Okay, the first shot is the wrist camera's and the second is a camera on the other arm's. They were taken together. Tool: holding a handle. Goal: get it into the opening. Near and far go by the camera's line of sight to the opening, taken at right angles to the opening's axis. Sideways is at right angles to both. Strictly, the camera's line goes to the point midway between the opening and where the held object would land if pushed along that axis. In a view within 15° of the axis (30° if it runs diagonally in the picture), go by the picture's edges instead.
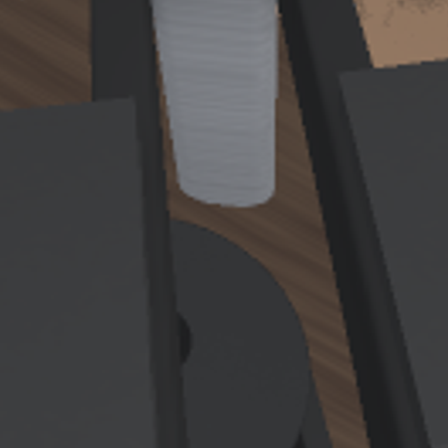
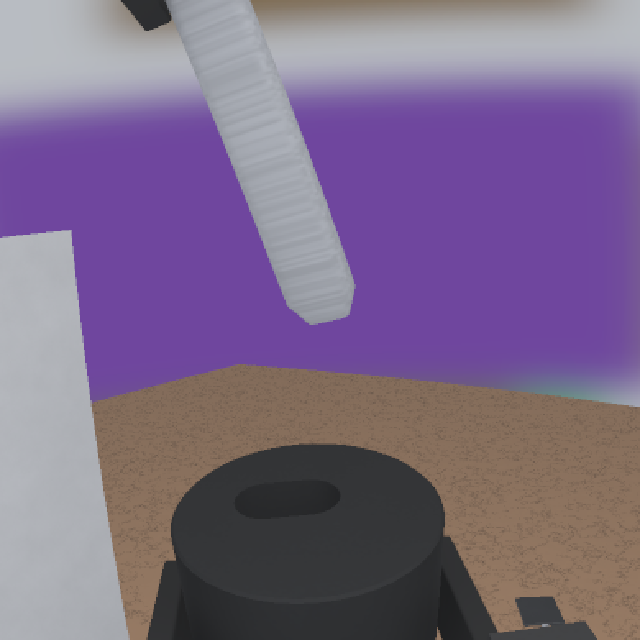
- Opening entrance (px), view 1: (128, 341)
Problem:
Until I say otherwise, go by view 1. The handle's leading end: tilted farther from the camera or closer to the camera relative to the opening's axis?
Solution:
Farther
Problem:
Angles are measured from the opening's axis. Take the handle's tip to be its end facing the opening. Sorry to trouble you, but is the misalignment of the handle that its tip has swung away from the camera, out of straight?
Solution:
Yes
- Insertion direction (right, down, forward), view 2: [0.08, 0.84, 0.54]
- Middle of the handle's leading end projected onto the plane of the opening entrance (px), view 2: (336, 462)
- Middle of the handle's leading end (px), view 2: (328, 318)
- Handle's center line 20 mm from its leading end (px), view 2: (285, 199)
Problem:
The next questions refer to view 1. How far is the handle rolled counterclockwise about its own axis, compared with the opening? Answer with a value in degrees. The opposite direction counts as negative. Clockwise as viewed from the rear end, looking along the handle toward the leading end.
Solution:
-19
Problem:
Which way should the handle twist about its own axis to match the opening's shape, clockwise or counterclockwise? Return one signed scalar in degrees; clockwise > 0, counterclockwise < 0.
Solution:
-19
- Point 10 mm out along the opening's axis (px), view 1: (143, 320)
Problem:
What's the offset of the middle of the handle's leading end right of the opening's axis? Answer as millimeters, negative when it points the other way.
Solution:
0.1
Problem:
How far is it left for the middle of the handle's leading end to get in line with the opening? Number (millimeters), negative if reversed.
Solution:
0.1
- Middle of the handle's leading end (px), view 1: (227, 194)
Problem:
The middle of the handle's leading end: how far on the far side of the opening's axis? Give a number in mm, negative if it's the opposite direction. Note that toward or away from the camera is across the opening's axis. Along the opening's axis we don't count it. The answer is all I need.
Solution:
13.4
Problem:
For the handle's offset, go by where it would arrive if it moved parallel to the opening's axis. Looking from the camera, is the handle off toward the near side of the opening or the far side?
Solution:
Far side
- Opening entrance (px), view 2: (287, 498)
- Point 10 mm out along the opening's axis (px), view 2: (282, 444)
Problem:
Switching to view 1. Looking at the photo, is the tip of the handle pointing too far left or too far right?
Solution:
It's pointing too far right.
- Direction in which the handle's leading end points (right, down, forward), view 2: [0.34, 0.79, 0.51]
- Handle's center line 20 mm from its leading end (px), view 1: (223, 131)
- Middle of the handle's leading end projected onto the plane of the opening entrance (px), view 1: (181, 265)
